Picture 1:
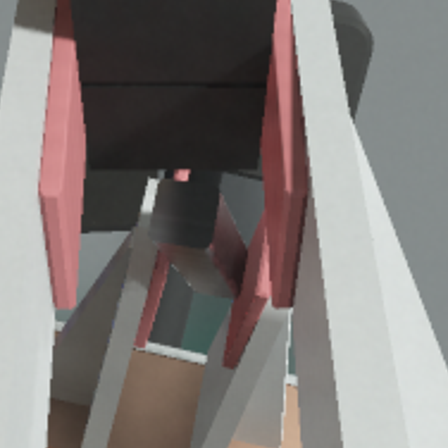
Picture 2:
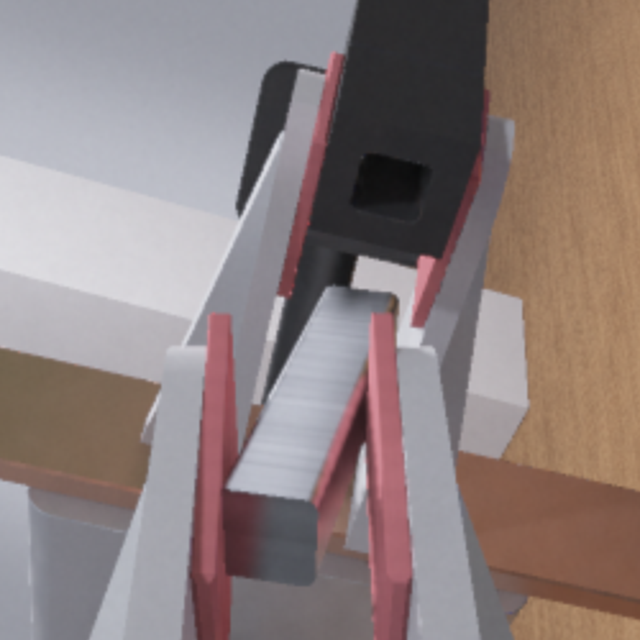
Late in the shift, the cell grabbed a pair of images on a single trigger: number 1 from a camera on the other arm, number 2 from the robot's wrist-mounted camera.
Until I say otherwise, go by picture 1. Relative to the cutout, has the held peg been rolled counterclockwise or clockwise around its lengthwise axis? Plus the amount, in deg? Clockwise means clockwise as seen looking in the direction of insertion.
12 degrees counterclockwise
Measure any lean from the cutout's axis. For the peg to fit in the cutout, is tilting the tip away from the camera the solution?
Yes
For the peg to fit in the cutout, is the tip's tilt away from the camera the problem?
No
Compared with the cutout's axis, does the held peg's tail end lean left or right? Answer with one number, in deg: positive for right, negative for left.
8
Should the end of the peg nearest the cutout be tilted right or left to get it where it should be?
right
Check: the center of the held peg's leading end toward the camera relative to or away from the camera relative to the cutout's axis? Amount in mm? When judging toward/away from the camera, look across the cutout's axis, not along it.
0 mm
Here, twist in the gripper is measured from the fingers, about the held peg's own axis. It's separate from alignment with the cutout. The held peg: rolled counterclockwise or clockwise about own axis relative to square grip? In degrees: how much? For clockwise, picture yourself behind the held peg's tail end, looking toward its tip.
2 degrees clockwise
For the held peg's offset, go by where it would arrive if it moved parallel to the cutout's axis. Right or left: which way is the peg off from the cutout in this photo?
It's off to the right.
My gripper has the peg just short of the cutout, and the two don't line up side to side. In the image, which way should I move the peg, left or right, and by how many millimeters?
Left, 1 mm
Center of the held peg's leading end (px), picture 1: (184, 213)
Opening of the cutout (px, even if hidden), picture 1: (173, 100)
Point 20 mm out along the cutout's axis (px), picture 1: (173, 204)
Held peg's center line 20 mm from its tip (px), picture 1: (206, 247)
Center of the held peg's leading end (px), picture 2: (360, 324)
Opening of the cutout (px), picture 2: (391, 189)
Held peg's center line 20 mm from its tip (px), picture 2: (316, 423)
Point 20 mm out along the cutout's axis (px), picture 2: (374, 313)
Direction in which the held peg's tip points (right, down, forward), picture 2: [0.20, -0.49, 0.85]
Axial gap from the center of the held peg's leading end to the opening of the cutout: 22 mm
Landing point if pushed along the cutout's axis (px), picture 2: (380, 185)
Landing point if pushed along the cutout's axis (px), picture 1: (186, 99)
